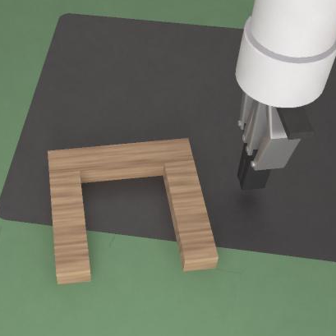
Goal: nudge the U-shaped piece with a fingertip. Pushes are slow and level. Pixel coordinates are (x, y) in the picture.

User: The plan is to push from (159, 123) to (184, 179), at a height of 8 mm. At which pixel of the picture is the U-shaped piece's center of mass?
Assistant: (125, 195)

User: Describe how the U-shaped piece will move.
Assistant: It slides, and turns clockwise by about 25° (seen from above).
